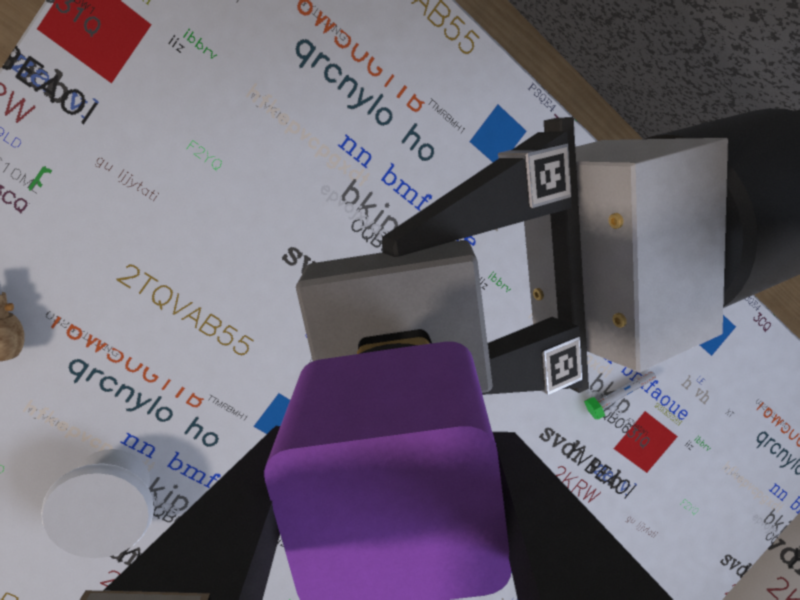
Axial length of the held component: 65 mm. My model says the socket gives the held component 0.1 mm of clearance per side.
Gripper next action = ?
It's lined up and straight, so slide it straight in.
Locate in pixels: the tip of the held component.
(396, 364)
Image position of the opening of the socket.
(396, 357)
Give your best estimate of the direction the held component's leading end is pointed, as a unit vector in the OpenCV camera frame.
[0.01, -0.34, 0.94]
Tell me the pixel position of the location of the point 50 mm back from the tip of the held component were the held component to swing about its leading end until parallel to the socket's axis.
(393, 473)
